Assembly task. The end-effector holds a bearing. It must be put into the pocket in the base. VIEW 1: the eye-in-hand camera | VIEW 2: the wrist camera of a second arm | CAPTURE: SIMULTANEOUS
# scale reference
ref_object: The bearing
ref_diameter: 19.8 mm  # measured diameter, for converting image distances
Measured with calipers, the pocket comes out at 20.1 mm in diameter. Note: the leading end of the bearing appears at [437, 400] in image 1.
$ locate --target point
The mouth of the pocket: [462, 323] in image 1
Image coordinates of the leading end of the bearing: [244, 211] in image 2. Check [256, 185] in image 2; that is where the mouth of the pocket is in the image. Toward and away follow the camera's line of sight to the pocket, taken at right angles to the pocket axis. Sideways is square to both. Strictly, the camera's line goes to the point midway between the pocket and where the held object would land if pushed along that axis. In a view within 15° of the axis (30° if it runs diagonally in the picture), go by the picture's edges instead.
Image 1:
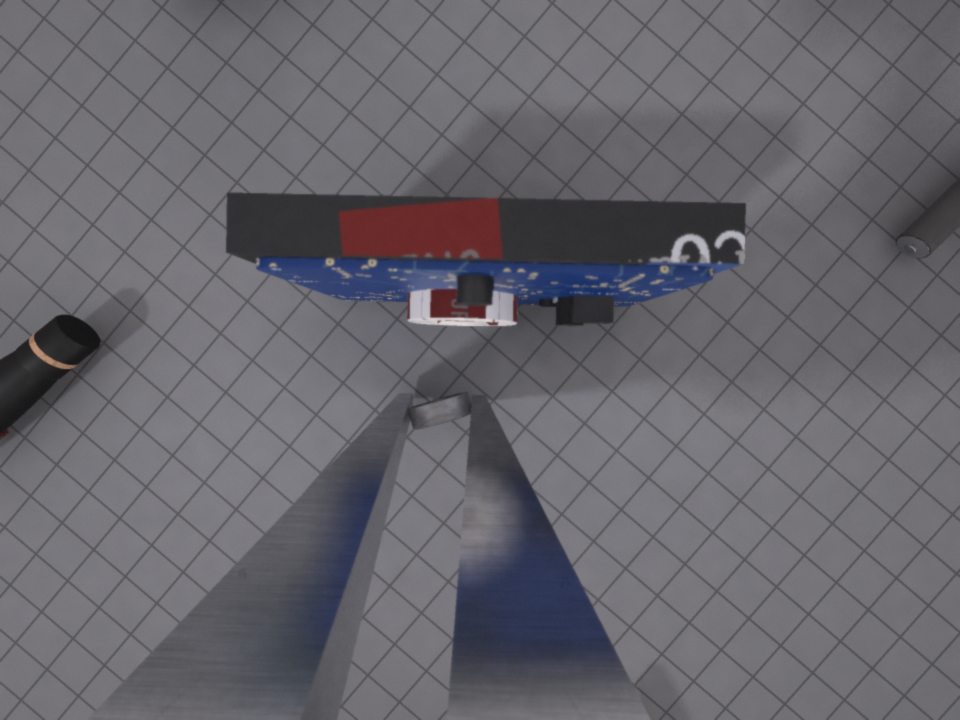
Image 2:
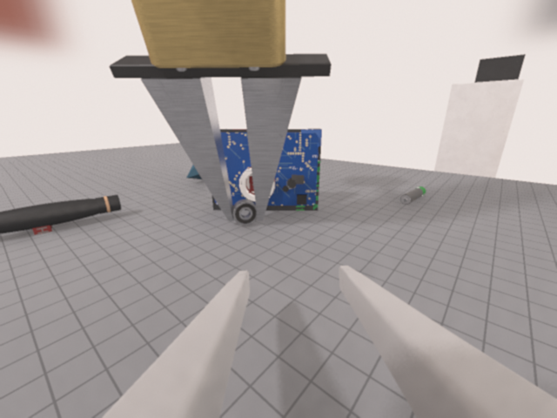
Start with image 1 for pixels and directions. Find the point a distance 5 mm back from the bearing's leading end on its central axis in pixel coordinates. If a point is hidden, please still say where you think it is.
[442, 415]
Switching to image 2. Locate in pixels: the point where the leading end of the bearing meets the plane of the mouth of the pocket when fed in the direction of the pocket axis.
[248, 201]
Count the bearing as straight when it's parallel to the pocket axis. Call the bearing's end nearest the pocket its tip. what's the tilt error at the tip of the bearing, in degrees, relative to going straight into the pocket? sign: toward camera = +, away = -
-9°
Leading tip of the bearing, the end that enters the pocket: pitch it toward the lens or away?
Toward the lens
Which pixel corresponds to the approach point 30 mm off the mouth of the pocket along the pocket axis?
[252, 195]
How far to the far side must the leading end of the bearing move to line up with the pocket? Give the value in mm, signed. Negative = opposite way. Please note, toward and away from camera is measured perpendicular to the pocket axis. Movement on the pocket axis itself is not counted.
-17.4
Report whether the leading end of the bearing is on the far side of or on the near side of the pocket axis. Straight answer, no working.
Far side
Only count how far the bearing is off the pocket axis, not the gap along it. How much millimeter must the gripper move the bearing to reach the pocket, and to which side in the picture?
1.0 mm to the right
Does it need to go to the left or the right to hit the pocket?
right
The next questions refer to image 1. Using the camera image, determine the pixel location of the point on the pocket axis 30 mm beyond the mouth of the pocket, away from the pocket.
[459, 428]
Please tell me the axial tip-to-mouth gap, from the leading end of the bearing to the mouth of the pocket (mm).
23.7 mm
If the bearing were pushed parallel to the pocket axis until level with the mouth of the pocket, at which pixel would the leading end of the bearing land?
[439, 325]
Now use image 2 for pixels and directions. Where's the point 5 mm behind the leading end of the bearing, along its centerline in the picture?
[245, 213]
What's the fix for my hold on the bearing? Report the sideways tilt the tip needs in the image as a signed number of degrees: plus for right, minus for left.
15°
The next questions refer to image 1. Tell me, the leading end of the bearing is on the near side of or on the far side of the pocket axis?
Far side
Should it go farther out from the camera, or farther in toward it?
Farther in toward the camera, 16.0 mm.
